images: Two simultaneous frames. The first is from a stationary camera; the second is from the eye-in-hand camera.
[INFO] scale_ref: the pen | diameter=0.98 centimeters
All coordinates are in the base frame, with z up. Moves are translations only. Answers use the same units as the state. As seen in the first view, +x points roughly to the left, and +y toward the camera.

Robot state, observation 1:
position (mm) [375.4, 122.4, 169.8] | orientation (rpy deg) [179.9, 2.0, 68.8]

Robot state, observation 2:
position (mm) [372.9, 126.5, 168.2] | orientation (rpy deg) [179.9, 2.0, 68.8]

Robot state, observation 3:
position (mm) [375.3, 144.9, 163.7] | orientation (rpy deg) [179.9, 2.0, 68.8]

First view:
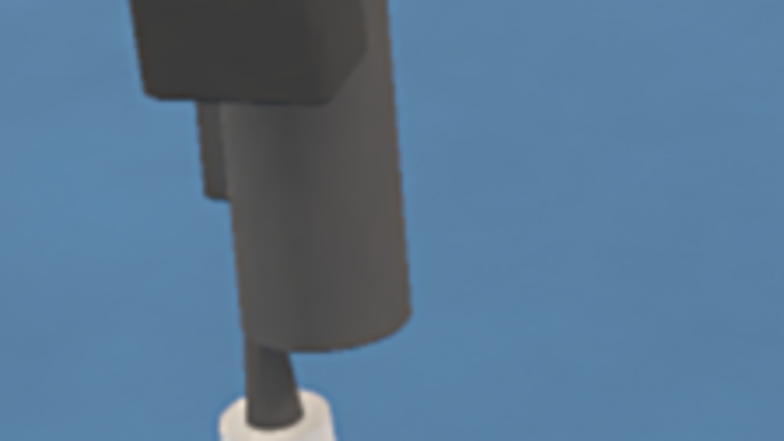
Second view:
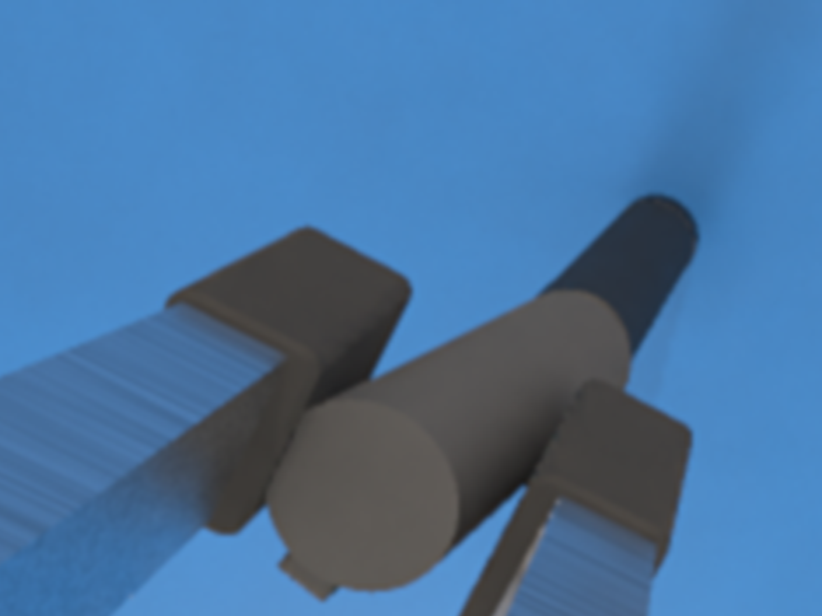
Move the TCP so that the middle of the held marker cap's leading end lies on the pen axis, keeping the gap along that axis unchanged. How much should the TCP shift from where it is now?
[5.2, -3.4, 0.0]
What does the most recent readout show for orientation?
[179.9, 2.0, 68.8]
